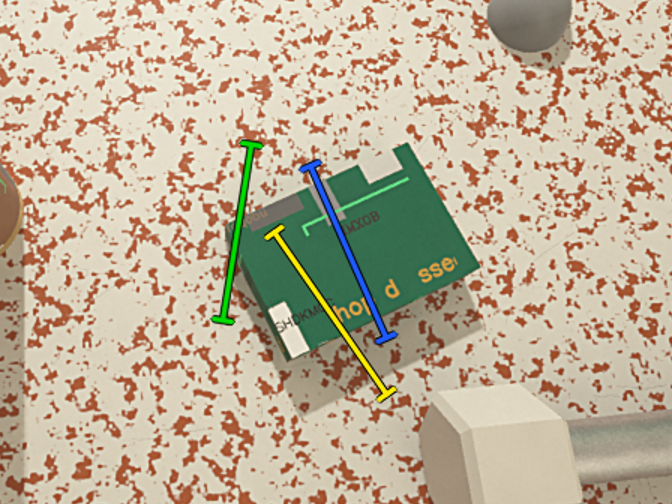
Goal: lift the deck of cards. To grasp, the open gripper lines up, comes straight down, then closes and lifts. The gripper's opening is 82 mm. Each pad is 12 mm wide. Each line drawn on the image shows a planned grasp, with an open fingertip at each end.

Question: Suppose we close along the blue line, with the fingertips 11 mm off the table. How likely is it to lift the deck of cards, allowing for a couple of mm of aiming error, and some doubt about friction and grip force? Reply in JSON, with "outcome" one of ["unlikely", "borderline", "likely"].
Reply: {"outcome": "likely"}
